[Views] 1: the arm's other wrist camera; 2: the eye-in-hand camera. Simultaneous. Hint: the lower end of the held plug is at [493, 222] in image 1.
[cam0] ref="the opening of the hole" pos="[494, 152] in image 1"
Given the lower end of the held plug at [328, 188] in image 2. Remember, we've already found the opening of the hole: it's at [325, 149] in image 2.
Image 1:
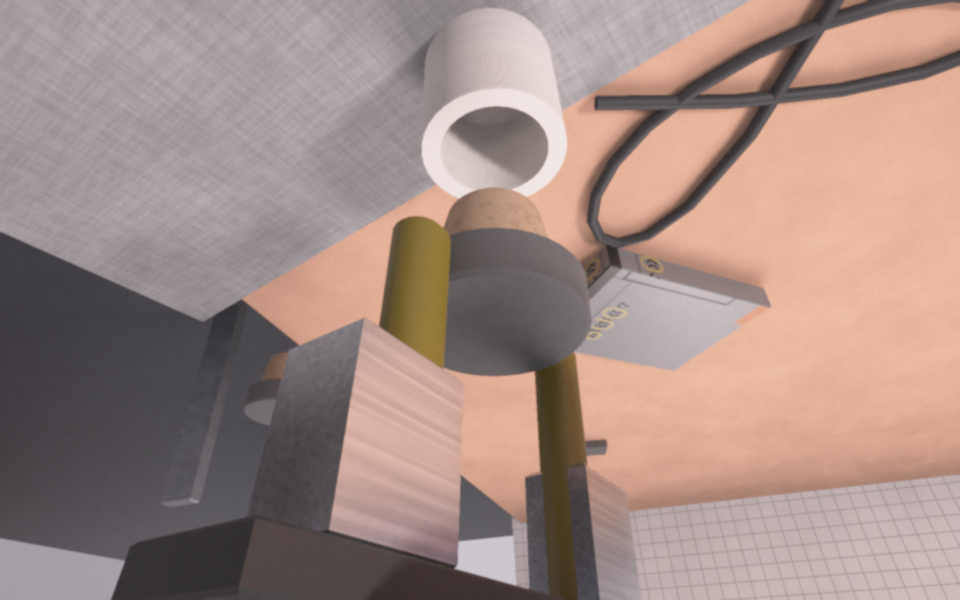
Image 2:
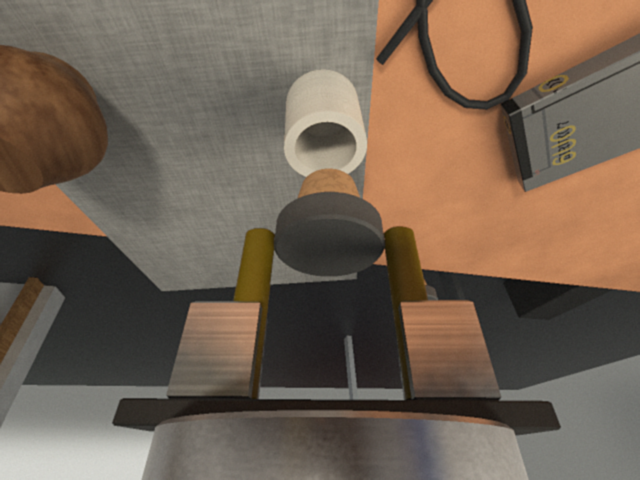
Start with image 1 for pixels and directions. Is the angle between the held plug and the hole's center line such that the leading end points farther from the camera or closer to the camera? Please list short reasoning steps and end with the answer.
Leading end at [493, 222]
30 mm back along its center line: [494, 323]
If it were straight, that would be at [500, 326]
The difference has a component of 2.5 px closer to the camera
At about 2.45 px/mm, that's 2.5 / 2.45 = 1.0 mm
Its tail end leans asin(1.0 / 30) = 2° that way, so its leading end points farther from the camera
Answer: Farther

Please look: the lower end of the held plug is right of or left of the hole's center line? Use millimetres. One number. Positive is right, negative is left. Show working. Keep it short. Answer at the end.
Leading end at [493, 222], hole at [494, 152]
Gap along the axis ≈ 24.8 mm
Pushed straight in, it lands at [489, 155]
Its miss has a component of 5.4 px left
Scale that way ≈ 3.68 px/mm
Offset = 5.4 / 3.68 = 1.5 mm
Answer: -1.5

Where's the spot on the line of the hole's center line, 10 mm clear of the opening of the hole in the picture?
[496, 178]

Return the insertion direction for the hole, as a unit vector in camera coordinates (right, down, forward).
[-0.04, -0.82, 0.57]

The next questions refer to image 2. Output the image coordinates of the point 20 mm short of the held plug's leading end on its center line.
[328, 225]

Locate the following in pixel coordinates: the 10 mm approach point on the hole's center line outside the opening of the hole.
[326, 163]

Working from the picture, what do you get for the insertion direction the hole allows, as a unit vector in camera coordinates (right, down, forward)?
[-0.04, -0.79, 0.61]

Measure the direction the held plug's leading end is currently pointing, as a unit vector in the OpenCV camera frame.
[0.01, -0.81, 0.59]

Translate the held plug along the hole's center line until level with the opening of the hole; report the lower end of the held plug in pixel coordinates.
[325, 152]

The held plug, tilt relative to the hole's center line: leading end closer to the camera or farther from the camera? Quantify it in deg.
1° closer

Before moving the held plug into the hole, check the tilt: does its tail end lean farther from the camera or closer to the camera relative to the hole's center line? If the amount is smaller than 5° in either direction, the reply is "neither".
neither
